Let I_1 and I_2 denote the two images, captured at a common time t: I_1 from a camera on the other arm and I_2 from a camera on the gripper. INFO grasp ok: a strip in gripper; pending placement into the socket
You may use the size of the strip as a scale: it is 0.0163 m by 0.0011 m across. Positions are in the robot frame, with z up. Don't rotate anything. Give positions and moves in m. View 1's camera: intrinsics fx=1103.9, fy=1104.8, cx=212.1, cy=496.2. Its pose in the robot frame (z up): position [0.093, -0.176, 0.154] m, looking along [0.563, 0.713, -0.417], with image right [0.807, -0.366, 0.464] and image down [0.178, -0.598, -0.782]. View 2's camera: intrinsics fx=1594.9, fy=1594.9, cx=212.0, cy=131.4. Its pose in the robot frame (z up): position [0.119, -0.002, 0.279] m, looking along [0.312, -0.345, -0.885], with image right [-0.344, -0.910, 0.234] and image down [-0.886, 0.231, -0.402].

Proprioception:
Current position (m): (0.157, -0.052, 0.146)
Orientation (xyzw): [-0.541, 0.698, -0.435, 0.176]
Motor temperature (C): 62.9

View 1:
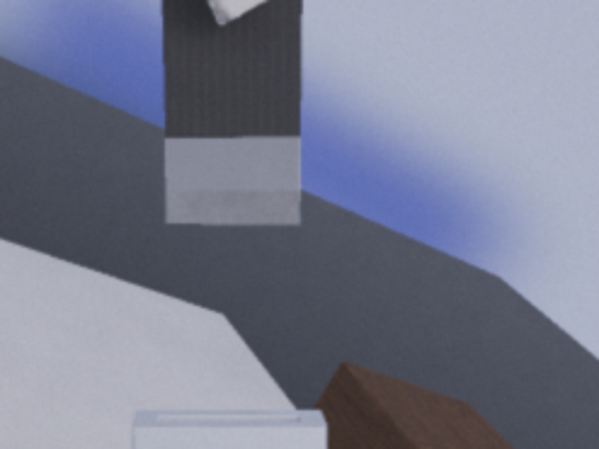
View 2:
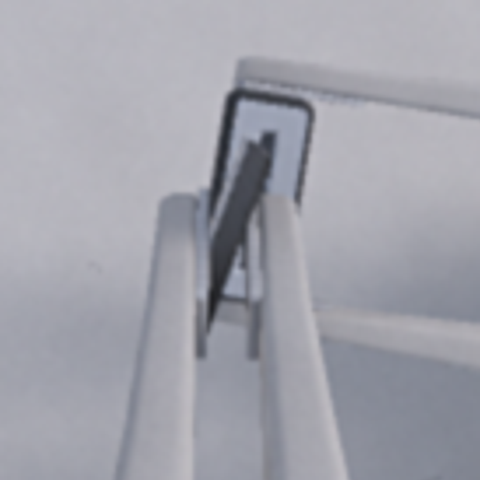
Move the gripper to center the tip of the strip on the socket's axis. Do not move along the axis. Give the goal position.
(0.154, -0.056, 0.147)
